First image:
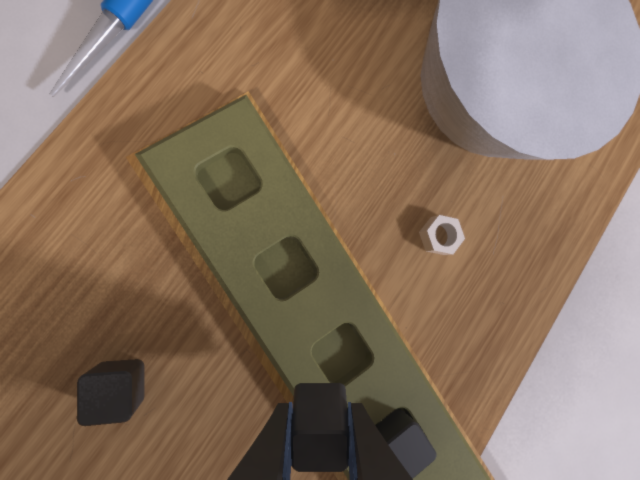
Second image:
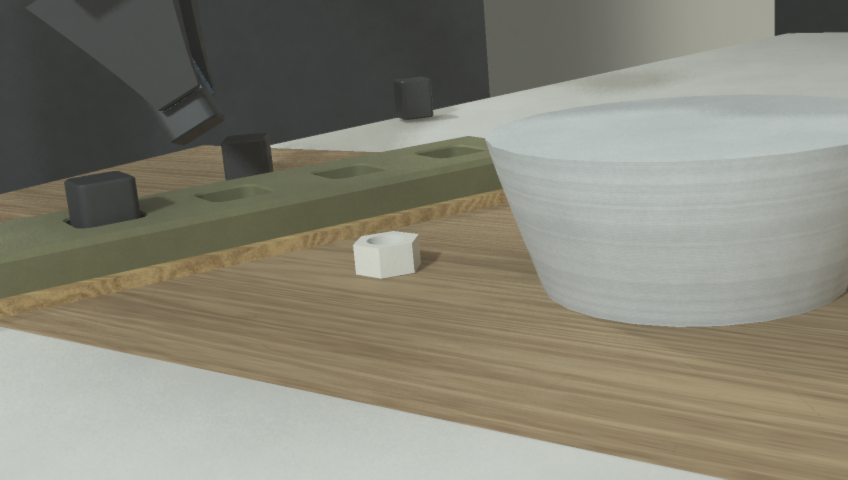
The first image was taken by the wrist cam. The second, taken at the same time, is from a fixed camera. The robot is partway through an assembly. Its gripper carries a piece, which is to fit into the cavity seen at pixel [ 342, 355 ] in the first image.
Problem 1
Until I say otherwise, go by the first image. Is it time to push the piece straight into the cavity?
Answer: No. Tilt the piece's rear end 10° right and 27° toward the top of the picture, pivoting on its leading end. Twist it 30° counterclockwise, as seen from its rear end. Shift the piece 12.9 mm right and 11.2 mm toward the top of the picture. Then push it straight in.
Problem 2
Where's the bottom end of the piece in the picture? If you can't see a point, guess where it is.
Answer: (319, 401)
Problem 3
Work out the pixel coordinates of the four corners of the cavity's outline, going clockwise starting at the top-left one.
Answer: (307, 348), (349, 318), (376, 360), (335, 391)
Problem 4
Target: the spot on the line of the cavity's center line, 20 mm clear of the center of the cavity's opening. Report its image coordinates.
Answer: (357, 366)
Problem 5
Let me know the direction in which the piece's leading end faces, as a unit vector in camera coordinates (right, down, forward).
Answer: [0.00, -0.39, 0.92]
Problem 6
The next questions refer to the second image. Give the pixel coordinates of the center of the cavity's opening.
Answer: (234, 192)
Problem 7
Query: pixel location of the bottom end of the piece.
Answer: (199, 131)
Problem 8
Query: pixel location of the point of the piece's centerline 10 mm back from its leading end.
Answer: (183, 104)
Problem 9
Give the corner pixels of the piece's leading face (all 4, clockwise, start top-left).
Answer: (173, 143), (215, 116), (225, 120), (185, 145)
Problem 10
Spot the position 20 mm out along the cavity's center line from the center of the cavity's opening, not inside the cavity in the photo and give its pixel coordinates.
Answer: (226, 129)
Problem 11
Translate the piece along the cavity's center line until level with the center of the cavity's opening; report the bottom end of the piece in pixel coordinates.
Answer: (207, 187)
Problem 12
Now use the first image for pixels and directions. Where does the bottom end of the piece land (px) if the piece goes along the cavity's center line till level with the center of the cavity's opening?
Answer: (310, 385)
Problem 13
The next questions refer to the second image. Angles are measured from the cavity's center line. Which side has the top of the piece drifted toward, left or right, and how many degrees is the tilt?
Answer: Left, 24°
